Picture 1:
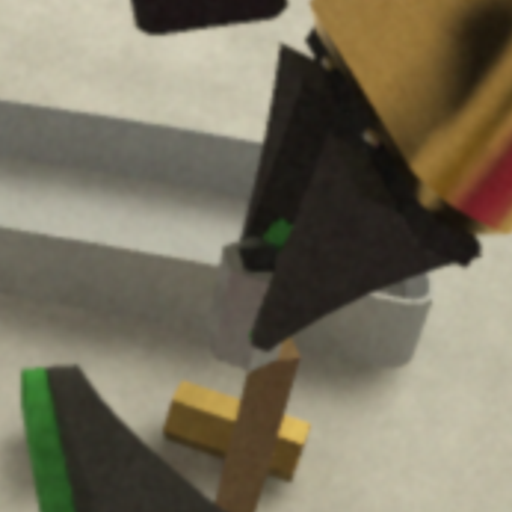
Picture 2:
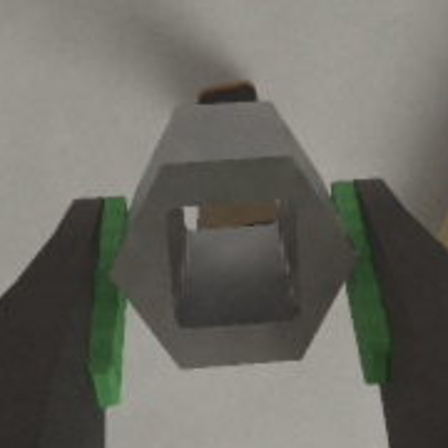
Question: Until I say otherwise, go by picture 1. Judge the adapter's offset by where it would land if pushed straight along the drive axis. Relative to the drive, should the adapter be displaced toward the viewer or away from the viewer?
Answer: Away from the viewer

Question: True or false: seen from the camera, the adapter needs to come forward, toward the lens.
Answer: False

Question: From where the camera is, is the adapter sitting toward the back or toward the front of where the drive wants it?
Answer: front

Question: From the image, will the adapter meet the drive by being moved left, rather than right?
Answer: No

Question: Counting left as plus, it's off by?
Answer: 8.9 mm

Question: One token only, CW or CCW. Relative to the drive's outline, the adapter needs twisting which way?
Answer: CCW

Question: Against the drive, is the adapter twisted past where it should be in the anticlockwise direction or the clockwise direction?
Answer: clockwise
